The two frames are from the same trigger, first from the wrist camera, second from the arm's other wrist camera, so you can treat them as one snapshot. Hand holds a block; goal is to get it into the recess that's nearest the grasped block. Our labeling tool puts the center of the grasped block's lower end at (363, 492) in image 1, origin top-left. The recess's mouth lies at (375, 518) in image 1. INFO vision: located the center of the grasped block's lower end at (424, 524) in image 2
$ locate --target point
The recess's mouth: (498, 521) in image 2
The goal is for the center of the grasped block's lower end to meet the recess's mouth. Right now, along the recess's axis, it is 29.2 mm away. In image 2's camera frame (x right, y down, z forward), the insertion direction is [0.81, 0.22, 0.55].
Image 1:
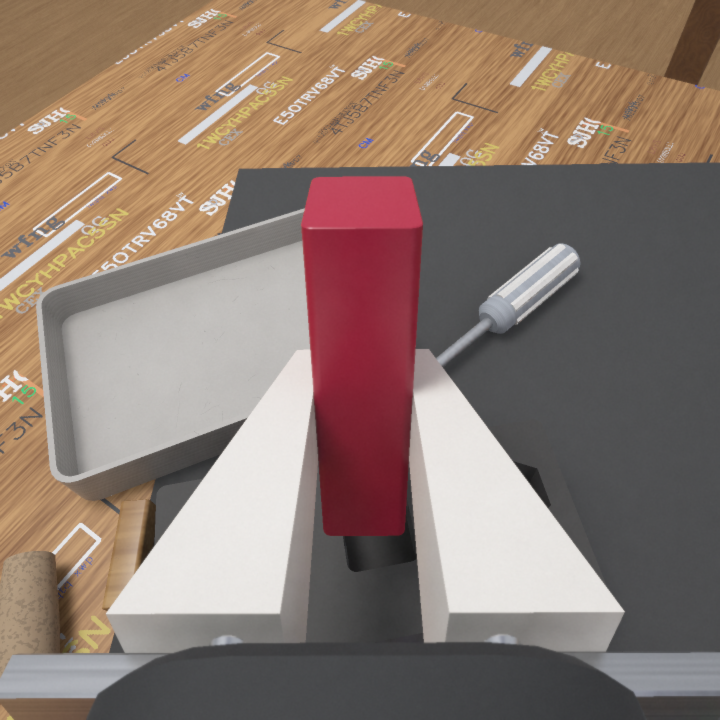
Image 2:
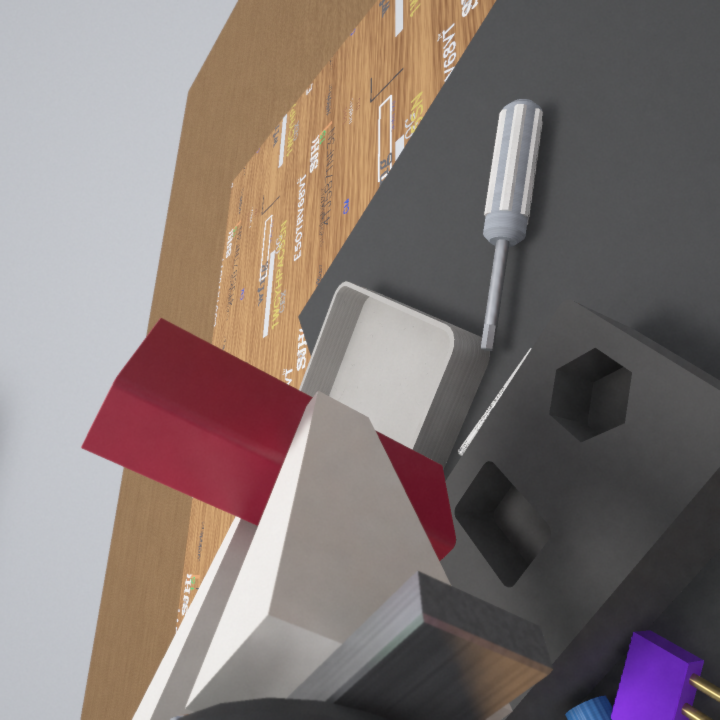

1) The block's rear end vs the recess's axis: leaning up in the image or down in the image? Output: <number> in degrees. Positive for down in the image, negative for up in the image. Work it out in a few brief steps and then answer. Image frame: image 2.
Leading end at (424, 524)
50 mm back along its center line: (265, 447)
If it were straight, that would be at (262, 511)
The difference has a component of 66.3 px up in the image
At about 4.24 px/mm, that's 66.3 / 4.24 = 15.6 mm
Its rear end leans asin(15.6 / 50) = 18° that way, so its leading end points down in the image
Final answer: -18
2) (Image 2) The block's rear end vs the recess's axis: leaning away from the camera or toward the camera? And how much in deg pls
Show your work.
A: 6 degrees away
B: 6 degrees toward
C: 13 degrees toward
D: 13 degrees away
If it were straight, the block would be seen about 48° from end-on
It's seen about 61° from end-on
Its rear end leans 61 - 48 = 13° away from the camera, so its leading end points toward the camera
Final answer: D
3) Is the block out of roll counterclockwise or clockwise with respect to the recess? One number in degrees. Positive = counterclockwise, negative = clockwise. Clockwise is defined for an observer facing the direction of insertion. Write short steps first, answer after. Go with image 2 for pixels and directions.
Across its leading end, its midline runs from (401, 548) to (449, 499)
Matched to the recess, that would run from (402, 553) to (448, 495)
So it's rolled about 9° clockwise
Final answer: -9
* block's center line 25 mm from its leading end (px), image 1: (363, 429)
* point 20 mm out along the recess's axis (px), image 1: (373, 498)
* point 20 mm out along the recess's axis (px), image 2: (451, 516)
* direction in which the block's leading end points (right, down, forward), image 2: [0.84, 0.47, 0.26]
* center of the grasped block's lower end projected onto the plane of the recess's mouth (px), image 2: (495, 530)
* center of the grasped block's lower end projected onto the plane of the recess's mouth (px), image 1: (368, 522)
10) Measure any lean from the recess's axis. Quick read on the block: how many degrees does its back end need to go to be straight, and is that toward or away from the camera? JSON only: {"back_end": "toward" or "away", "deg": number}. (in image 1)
{"back_end": "toward", "deg": 21}
